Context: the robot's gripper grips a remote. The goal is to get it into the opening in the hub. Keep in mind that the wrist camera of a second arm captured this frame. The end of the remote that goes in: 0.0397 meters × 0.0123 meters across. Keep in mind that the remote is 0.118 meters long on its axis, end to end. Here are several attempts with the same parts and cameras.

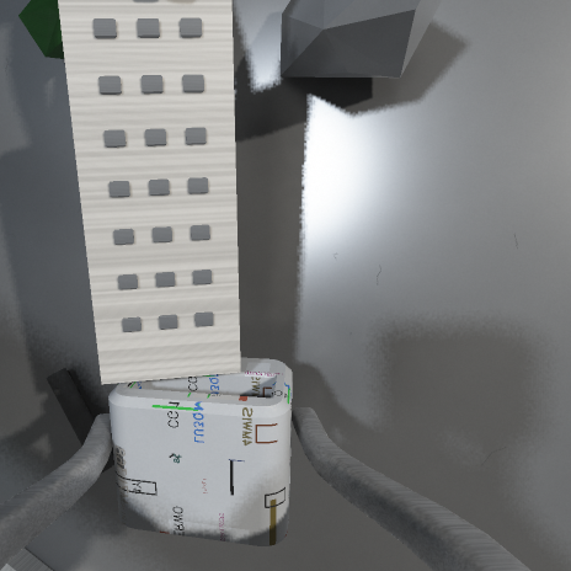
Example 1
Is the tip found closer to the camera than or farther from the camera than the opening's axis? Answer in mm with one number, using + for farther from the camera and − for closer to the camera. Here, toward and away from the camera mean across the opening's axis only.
2.8
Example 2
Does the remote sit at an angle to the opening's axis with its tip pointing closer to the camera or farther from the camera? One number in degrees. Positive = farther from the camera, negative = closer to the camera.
1
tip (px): (171, 369)
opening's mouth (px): (201, 380)
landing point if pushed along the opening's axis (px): (172, 378)

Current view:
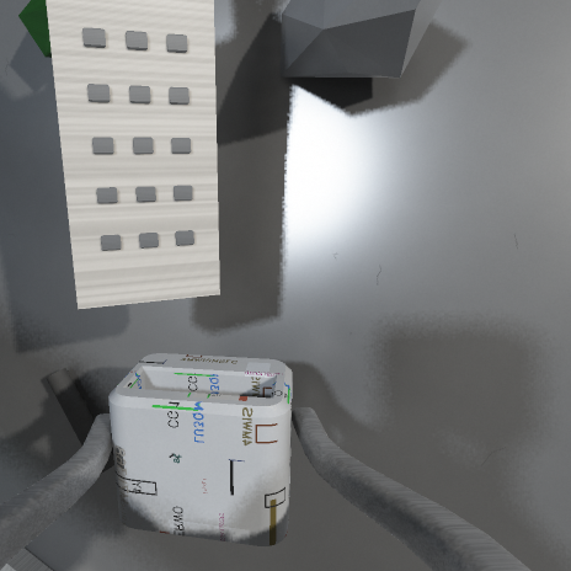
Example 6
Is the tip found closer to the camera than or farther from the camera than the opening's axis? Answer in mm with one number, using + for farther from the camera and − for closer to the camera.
5.0
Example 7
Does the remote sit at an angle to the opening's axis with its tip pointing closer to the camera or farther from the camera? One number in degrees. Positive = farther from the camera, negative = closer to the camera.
0
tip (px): (148, 296)
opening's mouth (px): (201, 380)
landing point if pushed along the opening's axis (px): (153, 376)
